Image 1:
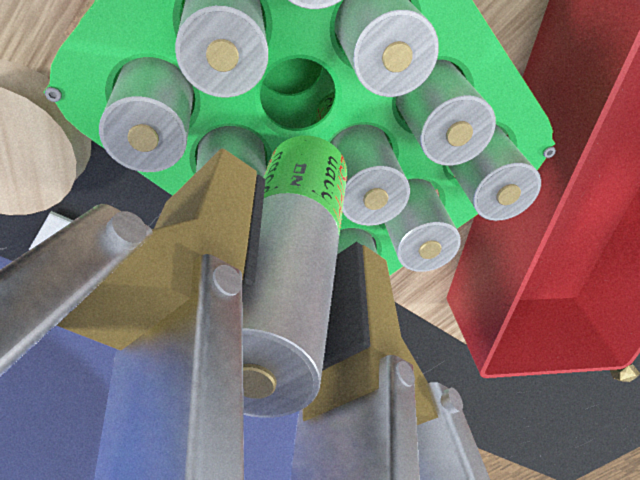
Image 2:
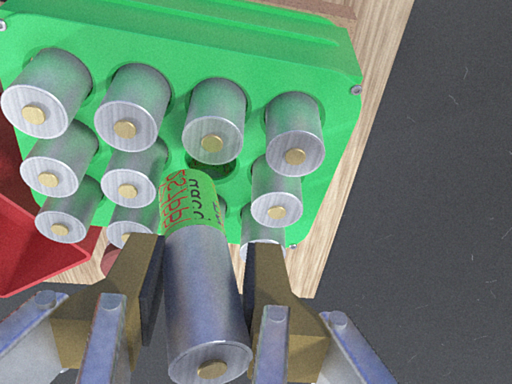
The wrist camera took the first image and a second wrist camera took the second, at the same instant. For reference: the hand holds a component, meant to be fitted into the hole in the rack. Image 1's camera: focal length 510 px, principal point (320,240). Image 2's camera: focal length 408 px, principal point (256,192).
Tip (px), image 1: (308,171)
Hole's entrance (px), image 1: (298,98)
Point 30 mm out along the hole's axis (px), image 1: (311,148)
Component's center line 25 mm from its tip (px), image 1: (294,222)
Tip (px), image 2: (187,191)
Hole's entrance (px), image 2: (210,163)
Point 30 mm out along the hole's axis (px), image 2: (202,214)
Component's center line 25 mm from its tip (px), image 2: (193,237)
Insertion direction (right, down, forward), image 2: [0.02, -0.70, 0.72]
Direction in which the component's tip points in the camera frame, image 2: [-0.21, -0.62, 0.76]
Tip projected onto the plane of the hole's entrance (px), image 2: (195,149)
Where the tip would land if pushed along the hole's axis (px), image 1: (298,127)
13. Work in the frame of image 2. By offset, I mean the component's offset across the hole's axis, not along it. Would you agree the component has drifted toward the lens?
Yes
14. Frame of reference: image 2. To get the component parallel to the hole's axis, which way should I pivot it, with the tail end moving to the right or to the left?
Left
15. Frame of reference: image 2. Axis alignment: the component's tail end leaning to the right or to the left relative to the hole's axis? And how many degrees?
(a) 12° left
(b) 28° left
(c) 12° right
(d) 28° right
c
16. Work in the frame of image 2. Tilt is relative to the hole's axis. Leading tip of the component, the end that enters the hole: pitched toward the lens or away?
Away
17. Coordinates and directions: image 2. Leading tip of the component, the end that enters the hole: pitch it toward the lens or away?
Toward the lens
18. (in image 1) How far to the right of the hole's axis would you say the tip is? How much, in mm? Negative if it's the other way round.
-2.2
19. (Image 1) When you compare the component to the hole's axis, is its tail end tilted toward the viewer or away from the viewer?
Toward
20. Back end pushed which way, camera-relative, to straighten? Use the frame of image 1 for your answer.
Away from the camera.
